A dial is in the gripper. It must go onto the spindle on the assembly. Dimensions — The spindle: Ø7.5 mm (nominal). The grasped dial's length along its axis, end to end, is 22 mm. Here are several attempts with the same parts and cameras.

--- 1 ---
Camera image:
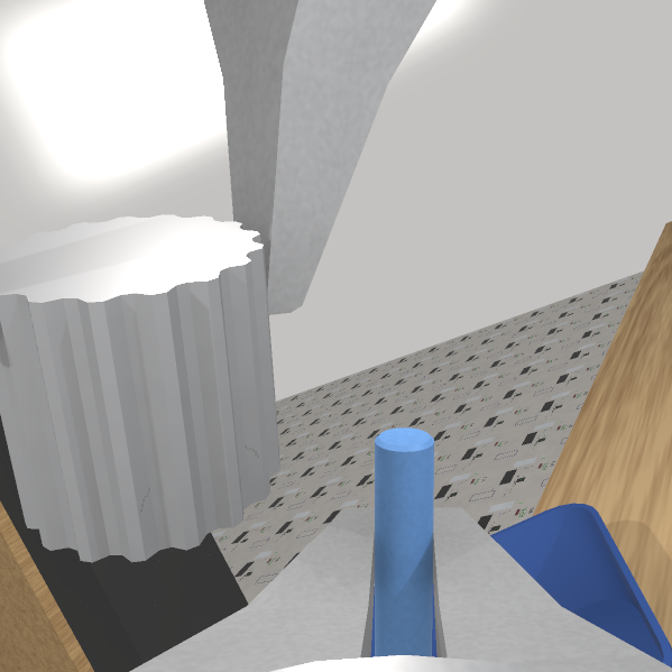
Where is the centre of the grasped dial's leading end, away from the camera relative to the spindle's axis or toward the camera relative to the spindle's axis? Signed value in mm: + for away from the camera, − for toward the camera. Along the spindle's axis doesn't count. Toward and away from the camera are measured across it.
-19.6
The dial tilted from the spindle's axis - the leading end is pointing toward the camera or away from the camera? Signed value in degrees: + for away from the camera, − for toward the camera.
+13
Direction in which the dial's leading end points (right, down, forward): [0.01, 0.94, 0.34]

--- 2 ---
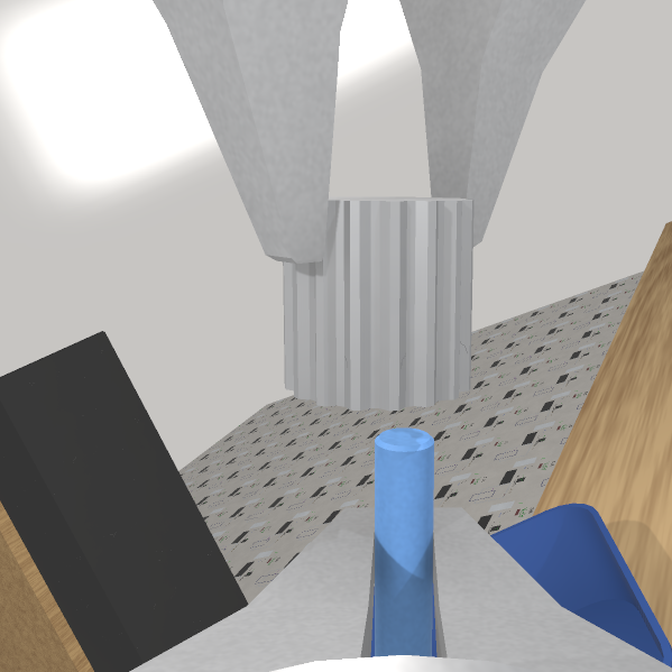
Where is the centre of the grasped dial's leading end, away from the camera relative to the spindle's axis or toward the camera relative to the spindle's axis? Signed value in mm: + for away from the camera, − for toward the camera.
-3.1
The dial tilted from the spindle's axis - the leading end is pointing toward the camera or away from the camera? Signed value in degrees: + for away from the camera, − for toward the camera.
0
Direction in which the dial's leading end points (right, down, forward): [-0.01, 0.99, 0.12]

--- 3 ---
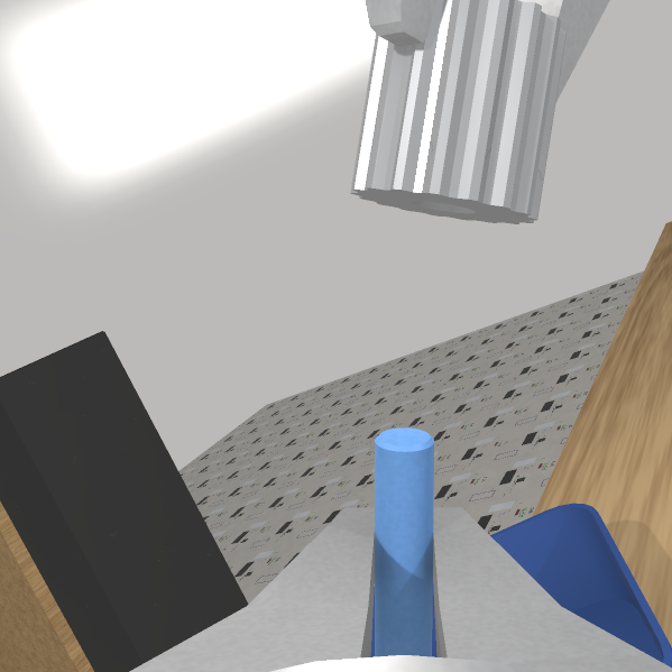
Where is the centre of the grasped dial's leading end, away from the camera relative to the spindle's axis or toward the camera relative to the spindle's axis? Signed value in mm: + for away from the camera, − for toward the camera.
-1.7
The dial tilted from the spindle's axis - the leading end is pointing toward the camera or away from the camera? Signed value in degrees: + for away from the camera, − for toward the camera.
-8
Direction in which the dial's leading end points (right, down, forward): [-0.16, 0.99, -0.02]

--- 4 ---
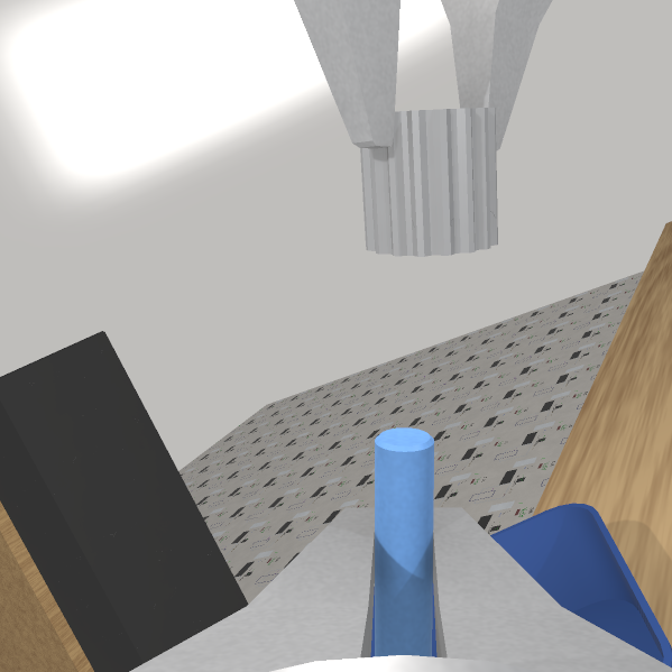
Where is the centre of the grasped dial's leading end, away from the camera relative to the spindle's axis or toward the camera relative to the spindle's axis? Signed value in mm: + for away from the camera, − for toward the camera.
+32.7
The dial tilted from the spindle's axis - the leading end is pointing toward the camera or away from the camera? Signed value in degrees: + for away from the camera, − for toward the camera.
+5
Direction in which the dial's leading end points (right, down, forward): [0.05, 0.98, 0.20]

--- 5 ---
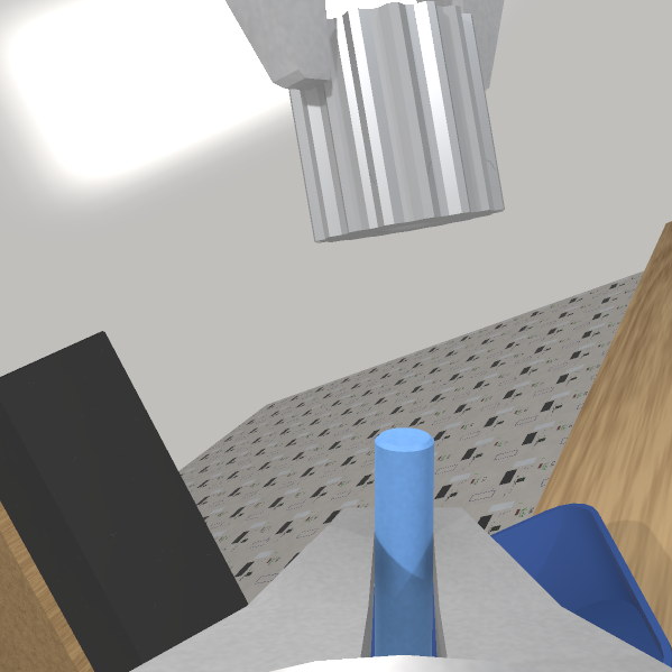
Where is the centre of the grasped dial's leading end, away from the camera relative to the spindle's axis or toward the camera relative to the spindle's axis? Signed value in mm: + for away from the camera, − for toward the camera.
-4.0
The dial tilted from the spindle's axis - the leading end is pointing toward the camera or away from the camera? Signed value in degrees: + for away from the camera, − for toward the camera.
-6
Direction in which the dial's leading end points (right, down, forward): [0.17, 0.99, 0.01]
